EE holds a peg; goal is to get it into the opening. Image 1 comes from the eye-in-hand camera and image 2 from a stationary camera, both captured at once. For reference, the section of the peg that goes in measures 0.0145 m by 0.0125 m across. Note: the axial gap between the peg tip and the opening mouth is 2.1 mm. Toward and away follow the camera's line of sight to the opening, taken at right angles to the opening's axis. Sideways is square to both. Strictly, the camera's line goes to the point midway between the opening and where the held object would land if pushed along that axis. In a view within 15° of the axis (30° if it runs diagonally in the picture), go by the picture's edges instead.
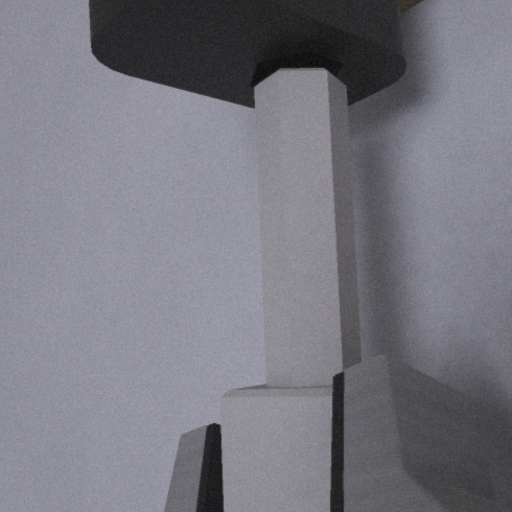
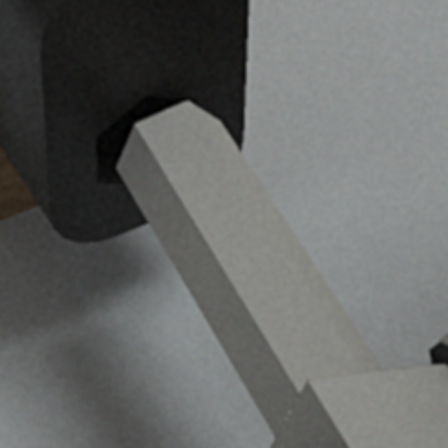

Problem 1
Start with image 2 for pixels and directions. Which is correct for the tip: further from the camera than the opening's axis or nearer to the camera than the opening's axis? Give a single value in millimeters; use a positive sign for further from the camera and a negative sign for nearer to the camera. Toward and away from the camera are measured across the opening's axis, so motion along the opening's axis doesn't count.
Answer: -0.3
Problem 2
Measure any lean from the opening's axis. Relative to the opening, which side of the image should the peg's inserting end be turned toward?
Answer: Left
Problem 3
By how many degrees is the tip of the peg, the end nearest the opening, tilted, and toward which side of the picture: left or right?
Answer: 4° to the right
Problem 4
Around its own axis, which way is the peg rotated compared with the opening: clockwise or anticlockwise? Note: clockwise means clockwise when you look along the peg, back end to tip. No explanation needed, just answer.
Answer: Clockwise
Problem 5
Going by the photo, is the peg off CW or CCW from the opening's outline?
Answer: It's off 21° CW.
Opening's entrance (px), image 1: (297, 76)
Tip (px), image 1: (300, 82)
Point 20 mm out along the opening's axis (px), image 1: (308, 196)
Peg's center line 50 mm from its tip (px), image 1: (315, 406)
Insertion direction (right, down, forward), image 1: [-0.10, -0.98, 0.15]
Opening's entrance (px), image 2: (146, 141)
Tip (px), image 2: (166, 141)
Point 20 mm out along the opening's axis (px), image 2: (225, 249)
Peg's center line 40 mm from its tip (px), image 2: (316, 381)
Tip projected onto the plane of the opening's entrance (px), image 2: (158, 130)
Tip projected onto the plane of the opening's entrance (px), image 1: (299, 70)
